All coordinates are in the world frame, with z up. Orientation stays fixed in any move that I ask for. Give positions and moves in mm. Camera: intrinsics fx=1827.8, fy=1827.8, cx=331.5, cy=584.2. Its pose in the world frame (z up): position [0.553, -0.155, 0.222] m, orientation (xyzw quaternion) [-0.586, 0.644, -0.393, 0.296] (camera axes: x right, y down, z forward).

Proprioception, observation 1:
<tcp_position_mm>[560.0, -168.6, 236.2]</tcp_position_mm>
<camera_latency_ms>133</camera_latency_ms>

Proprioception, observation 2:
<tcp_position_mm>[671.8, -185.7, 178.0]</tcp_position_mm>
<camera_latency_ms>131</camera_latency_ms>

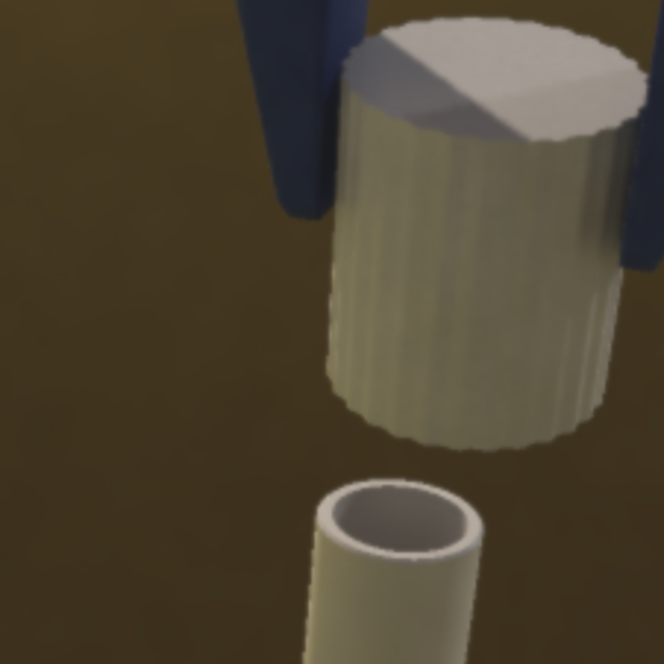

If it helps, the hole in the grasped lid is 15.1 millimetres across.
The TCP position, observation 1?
[560.0, -168.6, 236.2]

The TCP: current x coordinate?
671.8

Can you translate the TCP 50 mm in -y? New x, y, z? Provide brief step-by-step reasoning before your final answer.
Now at [671.8, -185.7, 178.0]
Move by [0.0, -50.0, 0.0]
x: 671.8 + 0.0 = 671.8
y: -185.7 - 50.0 = -235.7
z: 178.0 + 0.0 = 178.0
Final answer: [671.8, -235.7, 178.0]
